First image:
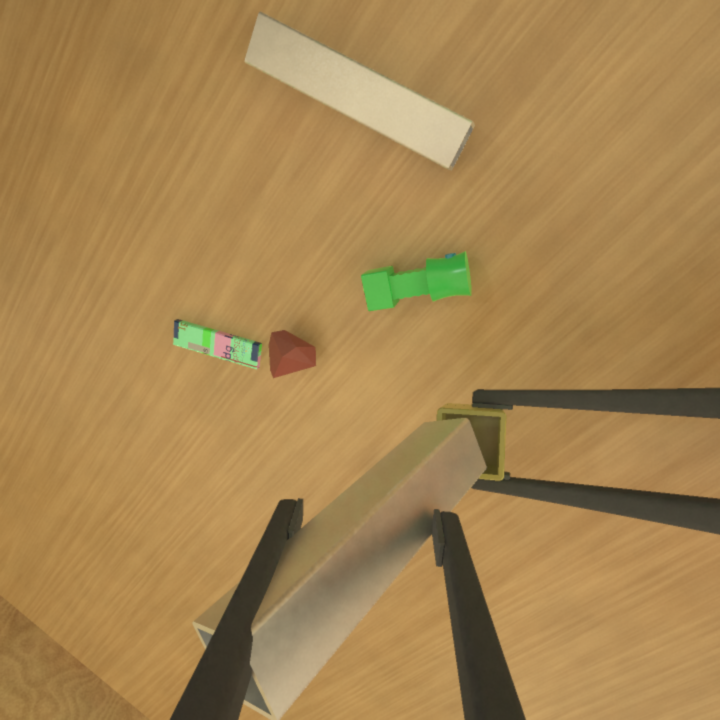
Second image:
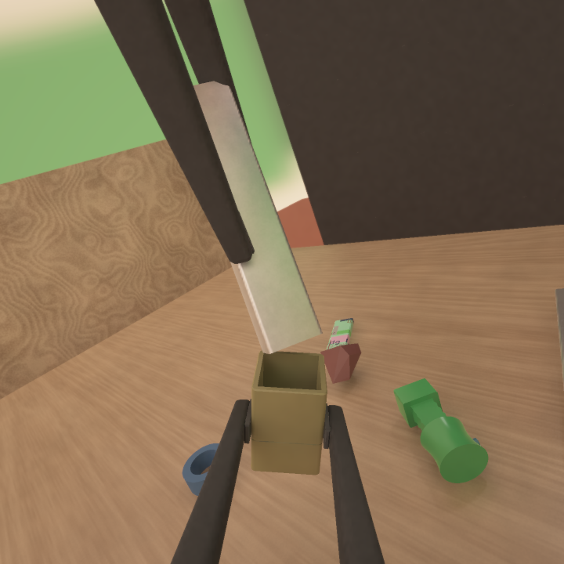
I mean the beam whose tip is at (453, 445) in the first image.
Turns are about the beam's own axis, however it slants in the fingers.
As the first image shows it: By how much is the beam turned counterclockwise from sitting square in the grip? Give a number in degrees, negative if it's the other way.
30.5
